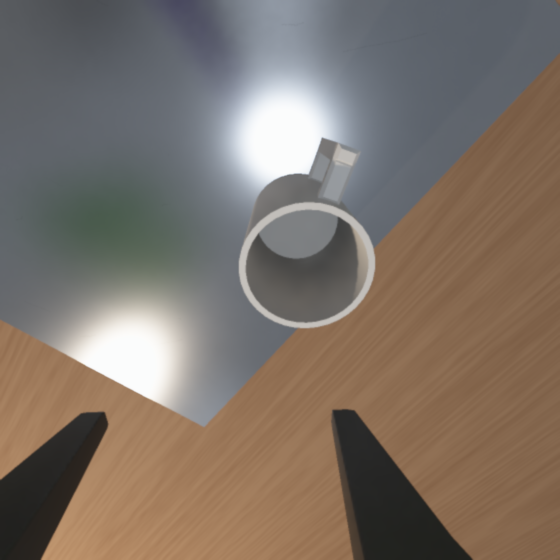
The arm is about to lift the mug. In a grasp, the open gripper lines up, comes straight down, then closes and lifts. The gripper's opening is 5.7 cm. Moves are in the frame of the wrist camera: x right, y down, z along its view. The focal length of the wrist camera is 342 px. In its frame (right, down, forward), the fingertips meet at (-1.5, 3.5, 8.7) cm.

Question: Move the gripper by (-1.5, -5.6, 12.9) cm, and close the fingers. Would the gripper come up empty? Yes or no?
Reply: No

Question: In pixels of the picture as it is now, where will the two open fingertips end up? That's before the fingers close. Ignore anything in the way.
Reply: (186, 246) and (277, 245)
